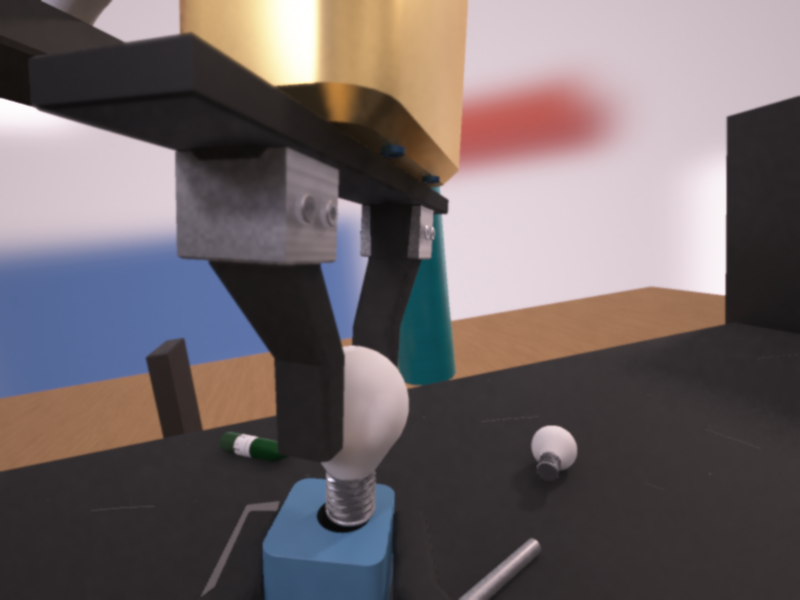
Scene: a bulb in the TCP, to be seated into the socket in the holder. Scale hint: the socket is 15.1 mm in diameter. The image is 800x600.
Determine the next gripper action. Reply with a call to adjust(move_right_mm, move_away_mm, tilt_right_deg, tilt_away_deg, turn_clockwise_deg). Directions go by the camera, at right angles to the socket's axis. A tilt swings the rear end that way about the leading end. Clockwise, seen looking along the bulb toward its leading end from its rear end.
adjust(-1.8, -0.4, 0, 0, 0)
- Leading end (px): (350, 510)
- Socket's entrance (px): (344, 513)
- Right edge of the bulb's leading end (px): (374, 509)
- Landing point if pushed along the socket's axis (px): (350, 512)
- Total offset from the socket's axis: 1.9 mm
